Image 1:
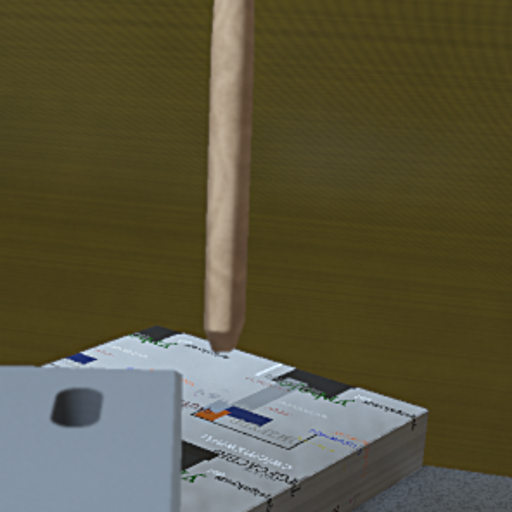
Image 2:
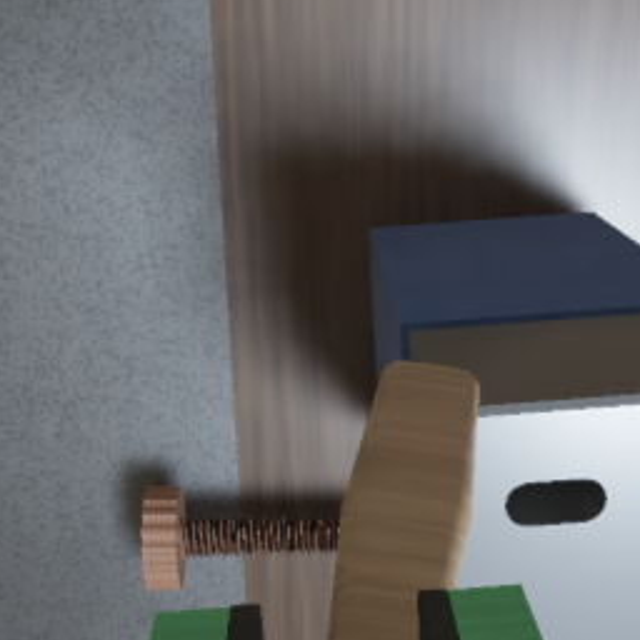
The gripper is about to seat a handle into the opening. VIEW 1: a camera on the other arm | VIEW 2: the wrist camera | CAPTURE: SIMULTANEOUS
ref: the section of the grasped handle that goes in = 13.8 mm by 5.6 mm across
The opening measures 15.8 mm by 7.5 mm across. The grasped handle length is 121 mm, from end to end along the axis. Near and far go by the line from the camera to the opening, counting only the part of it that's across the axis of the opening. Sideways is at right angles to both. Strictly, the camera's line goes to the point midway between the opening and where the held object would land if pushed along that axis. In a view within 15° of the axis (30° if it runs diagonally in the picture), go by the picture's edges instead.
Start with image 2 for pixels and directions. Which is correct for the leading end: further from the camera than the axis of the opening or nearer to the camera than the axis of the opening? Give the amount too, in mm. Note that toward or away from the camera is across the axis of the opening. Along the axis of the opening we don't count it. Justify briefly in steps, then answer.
Image 2: leading end at (431, 375), opening at (556, 502)
Image 1: leading end at (224, 347), opening at (77, 407)
Let g be the gap along the axis, d the offset away from image 2's camera, and s the offset to the right in image 2
s ≈ -8.9 mm
In image 2 it looks -24.2 mm out along the axis: 0.45 g + 0.89 d + 0.05 s = -24.2
In image 1 it looks 9.6 mm out along the axis: 0.92 g - 0.12 d - 0.38 s = 9.6
Solving: g = 3.1 mm, d = -28.2 mm
=> 28.2 mm nearer
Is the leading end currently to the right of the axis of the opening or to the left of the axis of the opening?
left
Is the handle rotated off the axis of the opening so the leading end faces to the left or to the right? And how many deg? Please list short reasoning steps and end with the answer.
Leading end at (431, 375)
50 mm back along its center line: (404, 525)
If it were straight, that would be at (484, 520)
The difference has a component of 74.4 px to the left
At about 9.69 px/mm, that's 74.4 / 9.69 = 7.7 mm
Its tail end leans asin(7.7 / 50) = 9° that way, so its leading end points to the right
=> 9 degrees right
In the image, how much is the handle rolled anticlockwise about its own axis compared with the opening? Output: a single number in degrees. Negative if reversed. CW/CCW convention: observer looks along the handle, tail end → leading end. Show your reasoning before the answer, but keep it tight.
Across its leading end, its midline runs from (402, 371) to (459, 379)
Matched to the opening, that would run from (402, 376) to (459, 375)
So it's rolled about 10° clockwise
=> -10
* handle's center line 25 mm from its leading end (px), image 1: (228, 195)
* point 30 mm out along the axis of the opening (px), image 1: (74, 215)
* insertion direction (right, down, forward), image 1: [-0.03, 0.90, 0.43]
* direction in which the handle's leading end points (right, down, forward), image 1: [-0.02, 0.96, 0.28]
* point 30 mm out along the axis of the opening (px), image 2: (604, 595)
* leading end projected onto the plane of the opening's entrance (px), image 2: (428, 368)
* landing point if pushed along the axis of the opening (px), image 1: (223, 366)
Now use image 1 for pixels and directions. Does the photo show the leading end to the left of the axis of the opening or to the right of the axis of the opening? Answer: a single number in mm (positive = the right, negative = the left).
+23.3
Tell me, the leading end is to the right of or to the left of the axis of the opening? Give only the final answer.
right
